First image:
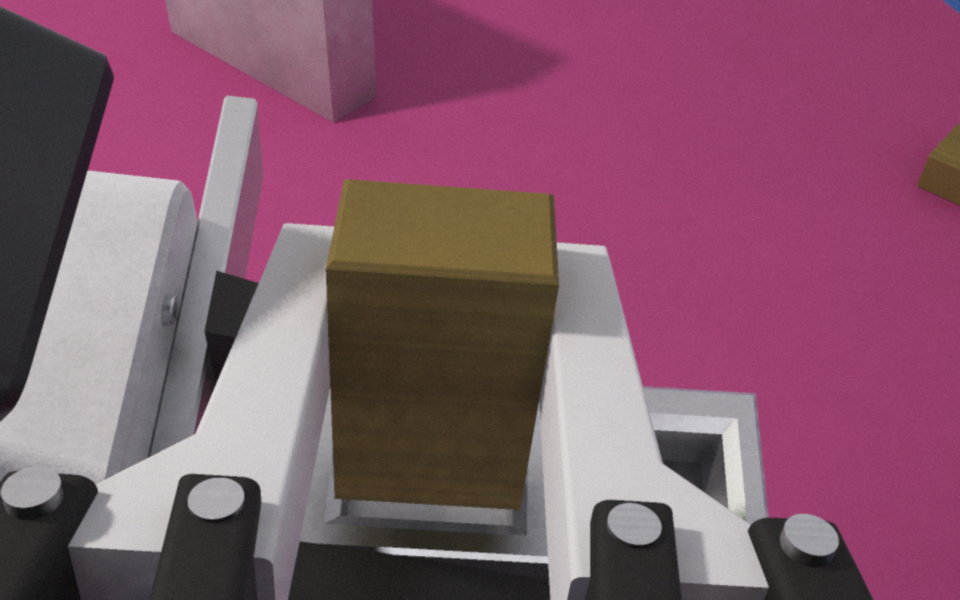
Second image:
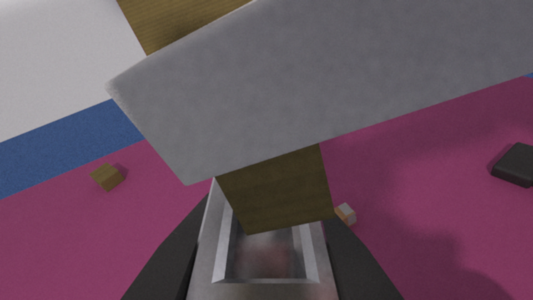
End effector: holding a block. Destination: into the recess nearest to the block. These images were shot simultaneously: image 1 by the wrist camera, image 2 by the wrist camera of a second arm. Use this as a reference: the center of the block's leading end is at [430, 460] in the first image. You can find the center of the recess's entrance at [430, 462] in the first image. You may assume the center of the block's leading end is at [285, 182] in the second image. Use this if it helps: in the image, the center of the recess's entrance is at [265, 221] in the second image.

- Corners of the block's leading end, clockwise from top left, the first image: [352, 415], [513, 426], [514, 508], [340, 497]
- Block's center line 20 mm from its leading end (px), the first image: [437, 361]
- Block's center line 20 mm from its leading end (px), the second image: [256, 98]
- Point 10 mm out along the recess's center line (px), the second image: [265, 191]
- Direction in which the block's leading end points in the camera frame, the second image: [0.30, 0.79, 0.53]
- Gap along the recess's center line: 12.6 mm
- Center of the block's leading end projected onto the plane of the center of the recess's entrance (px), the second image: [283, 221]
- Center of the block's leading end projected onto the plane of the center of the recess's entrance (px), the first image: [428, 490]
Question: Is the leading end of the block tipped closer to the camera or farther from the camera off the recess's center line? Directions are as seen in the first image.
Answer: Closer
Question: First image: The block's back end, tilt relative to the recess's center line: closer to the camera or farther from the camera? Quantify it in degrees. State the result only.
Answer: 17.7° farther
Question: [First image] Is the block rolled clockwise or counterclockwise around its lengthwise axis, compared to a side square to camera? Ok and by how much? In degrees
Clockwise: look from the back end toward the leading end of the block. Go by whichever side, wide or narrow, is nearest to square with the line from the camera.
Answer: 0.1° clockwise
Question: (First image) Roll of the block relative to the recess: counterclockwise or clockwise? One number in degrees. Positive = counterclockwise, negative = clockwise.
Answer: -0.1
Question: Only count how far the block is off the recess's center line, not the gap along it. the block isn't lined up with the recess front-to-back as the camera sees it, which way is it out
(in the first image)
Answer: forward, toward the camera
